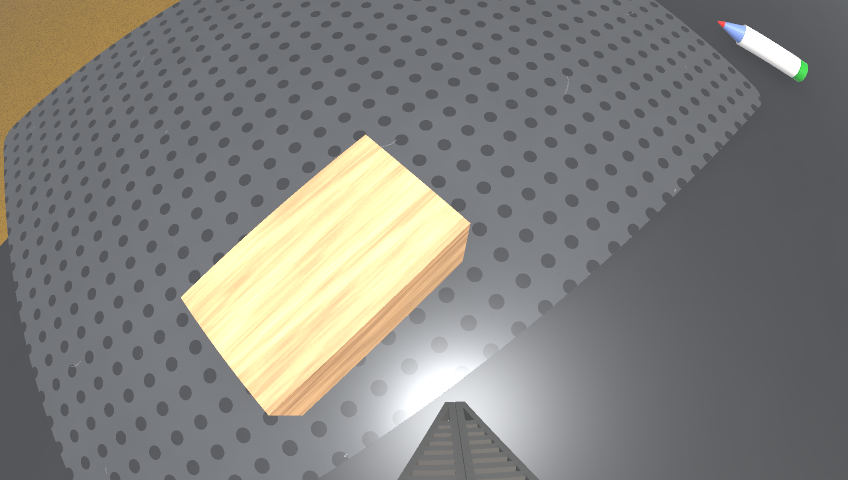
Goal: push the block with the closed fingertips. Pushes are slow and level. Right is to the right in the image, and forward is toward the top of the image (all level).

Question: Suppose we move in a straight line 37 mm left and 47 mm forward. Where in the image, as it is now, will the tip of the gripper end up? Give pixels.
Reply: (366, 294)

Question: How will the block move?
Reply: It slides, and turns counterclockwise by about 10° (seen from above).
